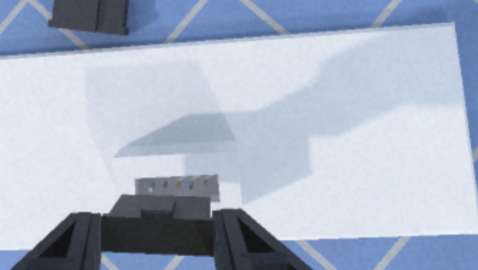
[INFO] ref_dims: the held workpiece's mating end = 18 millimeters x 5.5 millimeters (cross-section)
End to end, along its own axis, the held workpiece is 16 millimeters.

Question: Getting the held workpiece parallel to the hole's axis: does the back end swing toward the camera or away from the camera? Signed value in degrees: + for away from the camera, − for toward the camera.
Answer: 1
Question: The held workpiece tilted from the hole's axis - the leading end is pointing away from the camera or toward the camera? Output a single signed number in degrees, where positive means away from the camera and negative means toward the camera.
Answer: 1
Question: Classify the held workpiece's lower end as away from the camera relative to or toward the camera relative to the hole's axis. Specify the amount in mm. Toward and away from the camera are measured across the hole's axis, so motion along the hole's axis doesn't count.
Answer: away, 1.8 mm
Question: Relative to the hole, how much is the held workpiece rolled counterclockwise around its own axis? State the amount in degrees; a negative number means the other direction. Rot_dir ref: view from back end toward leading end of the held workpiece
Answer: -4
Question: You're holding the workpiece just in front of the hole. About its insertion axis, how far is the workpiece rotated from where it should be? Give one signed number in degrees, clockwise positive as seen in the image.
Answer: +4°
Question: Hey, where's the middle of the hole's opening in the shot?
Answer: (176, 190)
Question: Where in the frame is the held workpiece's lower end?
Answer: (165, 209)
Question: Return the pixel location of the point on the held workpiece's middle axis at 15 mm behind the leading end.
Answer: (157, 233)
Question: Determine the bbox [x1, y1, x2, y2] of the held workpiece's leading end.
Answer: [121, 193, 210, 225]
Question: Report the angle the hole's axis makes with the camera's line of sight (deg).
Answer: 16 degrees
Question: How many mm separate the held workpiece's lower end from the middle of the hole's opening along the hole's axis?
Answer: 9.1 mm
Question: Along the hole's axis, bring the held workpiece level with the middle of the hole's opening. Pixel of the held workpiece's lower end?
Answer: (169, 196)
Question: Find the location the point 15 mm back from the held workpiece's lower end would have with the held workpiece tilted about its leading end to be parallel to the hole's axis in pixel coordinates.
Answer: (157, 235)
